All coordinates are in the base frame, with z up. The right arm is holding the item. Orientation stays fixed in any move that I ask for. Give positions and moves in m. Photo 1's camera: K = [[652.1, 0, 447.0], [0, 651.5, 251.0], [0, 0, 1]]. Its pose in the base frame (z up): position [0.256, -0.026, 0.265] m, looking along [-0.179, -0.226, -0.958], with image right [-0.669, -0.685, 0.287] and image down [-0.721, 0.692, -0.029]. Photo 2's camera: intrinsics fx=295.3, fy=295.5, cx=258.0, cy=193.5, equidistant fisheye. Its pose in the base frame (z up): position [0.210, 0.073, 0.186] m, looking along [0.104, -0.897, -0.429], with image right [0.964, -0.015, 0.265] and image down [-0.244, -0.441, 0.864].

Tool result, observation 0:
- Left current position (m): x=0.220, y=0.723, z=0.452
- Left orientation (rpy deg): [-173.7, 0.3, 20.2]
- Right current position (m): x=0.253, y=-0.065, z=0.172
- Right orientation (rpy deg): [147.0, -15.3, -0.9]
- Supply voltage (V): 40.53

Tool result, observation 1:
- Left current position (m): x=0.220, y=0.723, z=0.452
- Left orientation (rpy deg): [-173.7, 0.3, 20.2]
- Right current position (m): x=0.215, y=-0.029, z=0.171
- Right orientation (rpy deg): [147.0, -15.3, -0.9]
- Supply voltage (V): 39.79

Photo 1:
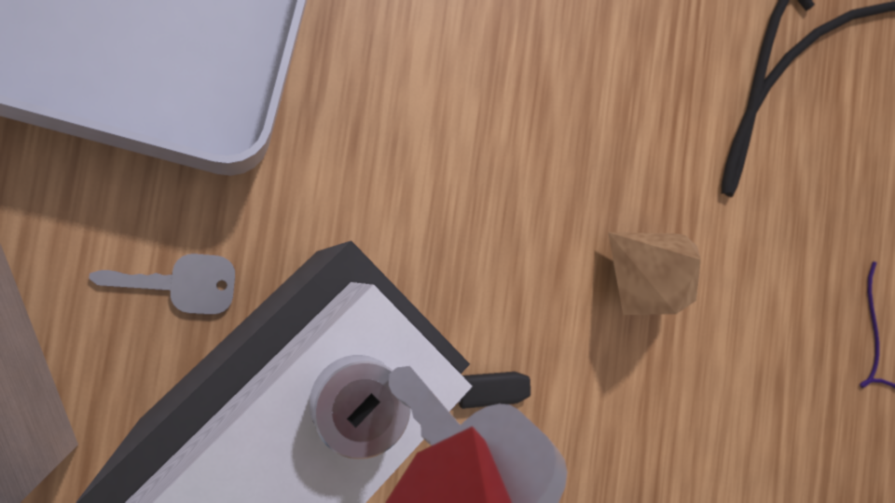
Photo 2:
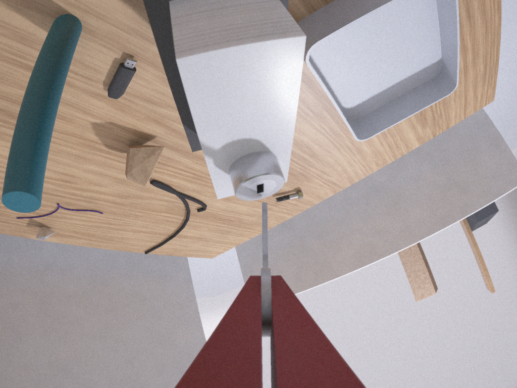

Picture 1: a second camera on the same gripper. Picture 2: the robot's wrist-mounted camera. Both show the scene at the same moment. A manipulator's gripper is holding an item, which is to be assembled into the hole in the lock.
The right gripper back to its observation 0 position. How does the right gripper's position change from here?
x=0.038, y=-0.036, z=0.001
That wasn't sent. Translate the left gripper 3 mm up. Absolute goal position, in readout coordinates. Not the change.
x=0.220, y=0.723, z=0.455
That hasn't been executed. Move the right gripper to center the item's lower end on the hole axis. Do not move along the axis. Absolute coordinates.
x=0.214, y=-0.020, z=0.171
